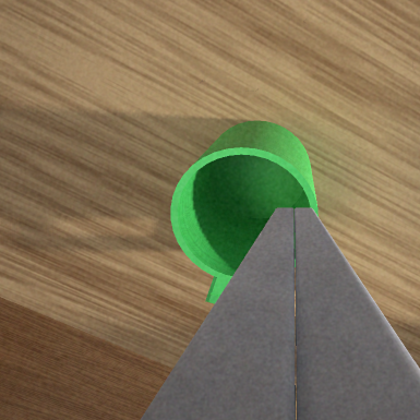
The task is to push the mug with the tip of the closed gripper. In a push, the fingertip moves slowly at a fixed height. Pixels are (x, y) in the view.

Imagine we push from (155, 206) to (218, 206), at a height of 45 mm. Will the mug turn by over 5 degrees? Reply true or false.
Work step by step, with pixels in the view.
In the view, it goes mostly right.
The center of mass is at (251, 197). Projected to the push's height, it's at (249, 203).
The push's line passes through the center of mass.
Pushing right, through the center of mass, slides it with almost no turn.
Answer: false
